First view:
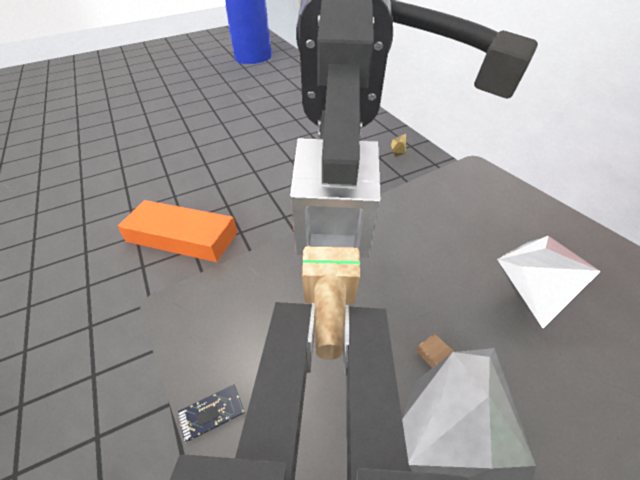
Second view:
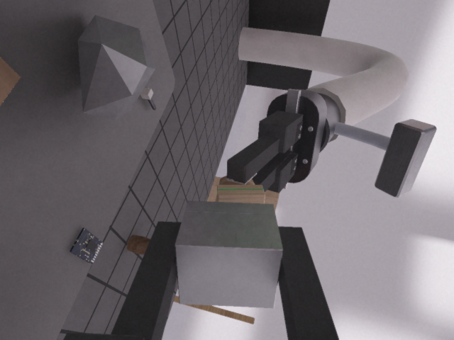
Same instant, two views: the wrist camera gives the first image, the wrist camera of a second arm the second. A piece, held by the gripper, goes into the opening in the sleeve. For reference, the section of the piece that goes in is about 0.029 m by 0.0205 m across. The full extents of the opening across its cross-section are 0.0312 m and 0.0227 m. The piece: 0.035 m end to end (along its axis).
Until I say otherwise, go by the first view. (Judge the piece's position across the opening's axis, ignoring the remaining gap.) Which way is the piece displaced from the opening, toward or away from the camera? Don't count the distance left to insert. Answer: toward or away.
toward
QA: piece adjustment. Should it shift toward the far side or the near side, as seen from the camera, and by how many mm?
Far side, 6.6 mm
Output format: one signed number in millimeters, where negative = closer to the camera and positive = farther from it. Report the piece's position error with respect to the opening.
-6.6
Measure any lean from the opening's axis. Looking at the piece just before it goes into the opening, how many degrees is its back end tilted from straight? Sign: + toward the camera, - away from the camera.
-5°
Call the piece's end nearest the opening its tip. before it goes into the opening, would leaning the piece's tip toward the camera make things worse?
yes
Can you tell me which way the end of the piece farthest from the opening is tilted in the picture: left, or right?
Right
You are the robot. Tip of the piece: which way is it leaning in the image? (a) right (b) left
b
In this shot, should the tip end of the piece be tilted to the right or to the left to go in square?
It should be tilted to the right.
